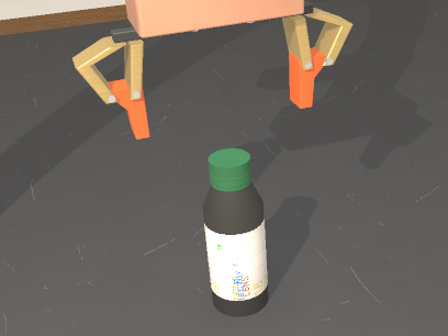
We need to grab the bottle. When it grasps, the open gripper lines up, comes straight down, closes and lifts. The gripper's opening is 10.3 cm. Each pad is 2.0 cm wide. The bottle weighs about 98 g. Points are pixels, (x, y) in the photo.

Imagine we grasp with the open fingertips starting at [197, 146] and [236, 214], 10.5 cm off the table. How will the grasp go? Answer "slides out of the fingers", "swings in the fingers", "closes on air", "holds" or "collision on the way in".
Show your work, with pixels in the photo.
Way in: clear.
The fingers overlap it by 1.4 cm from their tips.
Width at the pads: 2.7 cm
Once gripped, the pads press on it about 5° from head-on.
Weight: about 98 g
Center of mass: [235, 240], 0.8 cm horizontally from the middle of where it's gripped
The pads can hold that.
Answer: holds
